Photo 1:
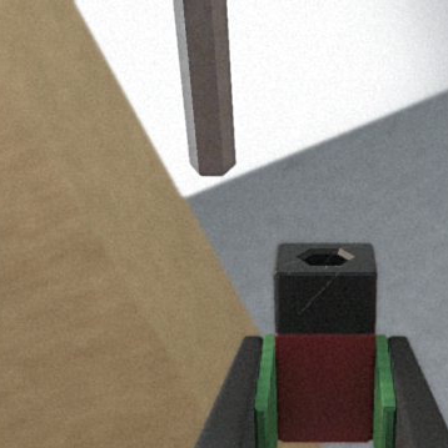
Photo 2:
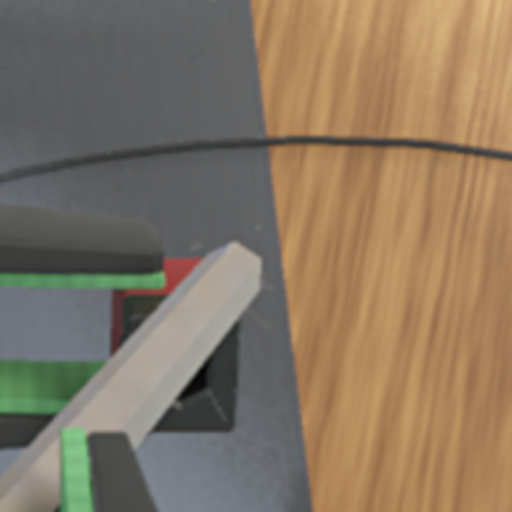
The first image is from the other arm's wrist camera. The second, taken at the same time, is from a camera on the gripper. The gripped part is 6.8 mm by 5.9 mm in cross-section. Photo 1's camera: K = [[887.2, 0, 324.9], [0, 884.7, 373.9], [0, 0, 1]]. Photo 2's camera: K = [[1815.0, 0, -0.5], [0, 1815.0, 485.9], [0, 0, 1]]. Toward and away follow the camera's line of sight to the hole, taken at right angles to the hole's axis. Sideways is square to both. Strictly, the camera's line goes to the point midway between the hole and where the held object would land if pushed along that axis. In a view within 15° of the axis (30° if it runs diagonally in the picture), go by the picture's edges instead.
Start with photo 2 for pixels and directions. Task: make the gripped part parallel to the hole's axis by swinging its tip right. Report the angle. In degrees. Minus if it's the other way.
-19
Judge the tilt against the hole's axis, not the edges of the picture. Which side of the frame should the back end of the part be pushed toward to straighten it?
Right
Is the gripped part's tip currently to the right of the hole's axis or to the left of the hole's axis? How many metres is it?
Right, 0.0097 m
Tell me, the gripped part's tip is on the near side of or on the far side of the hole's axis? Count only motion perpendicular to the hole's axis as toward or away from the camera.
Near side
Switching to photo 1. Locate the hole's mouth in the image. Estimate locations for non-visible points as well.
(325, 256)
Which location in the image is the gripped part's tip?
(213, 166)
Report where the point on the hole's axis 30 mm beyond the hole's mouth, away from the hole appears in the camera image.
(325, 34)
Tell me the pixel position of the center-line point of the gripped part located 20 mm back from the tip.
(202, 29)
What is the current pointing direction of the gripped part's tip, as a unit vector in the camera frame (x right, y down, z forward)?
[-0.02, 0.69, 0.73]
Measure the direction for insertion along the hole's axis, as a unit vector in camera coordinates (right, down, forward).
[0.00, 0.89, 0.45]
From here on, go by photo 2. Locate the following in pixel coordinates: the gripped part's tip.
(234, 271)
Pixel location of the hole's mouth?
(182, 375)
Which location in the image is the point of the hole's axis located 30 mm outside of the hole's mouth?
(210, 466)
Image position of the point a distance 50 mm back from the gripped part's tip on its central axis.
(103, 424)
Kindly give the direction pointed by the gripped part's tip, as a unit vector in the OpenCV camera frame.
[0.33, -0.36, 0.87]
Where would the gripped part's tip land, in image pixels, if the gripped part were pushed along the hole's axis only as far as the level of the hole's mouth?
(221, 244)
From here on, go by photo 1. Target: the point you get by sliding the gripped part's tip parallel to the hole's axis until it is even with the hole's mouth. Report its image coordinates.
(217, 248)
